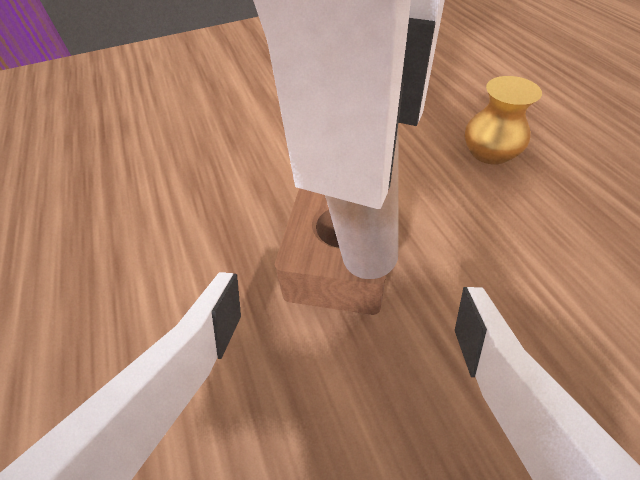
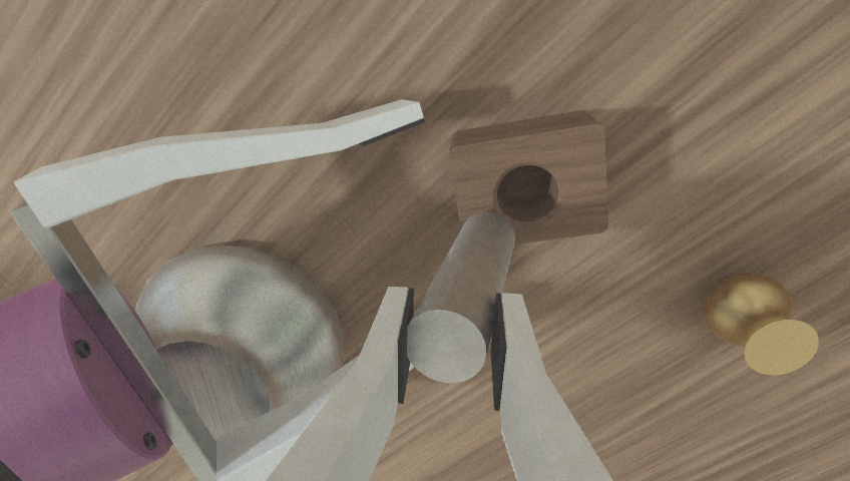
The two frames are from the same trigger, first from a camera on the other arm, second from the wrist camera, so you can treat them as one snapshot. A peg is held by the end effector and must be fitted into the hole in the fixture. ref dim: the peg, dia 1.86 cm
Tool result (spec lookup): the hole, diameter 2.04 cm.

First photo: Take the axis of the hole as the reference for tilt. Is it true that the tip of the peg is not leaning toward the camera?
Yes

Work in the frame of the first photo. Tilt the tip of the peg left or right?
Left

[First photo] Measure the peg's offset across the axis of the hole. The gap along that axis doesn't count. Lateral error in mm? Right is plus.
10 mm

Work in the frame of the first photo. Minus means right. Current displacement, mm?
-10 mm

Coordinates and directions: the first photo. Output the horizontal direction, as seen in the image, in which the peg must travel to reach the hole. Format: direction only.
left

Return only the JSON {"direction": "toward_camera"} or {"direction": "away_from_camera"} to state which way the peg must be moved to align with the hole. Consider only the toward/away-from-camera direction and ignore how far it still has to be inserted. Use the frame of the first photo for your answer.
{"direction": "away_from_camera"}

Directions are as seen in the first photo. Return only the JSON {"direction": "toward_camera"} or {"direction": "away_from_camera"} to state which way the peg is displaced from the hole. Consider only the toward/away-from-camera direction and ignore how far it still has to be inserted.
{"direction": "toward_camera"}

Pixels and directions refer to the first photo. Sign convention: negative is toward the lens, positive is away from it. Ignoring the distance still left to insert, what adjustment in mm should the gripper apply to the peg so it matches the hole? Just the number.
16
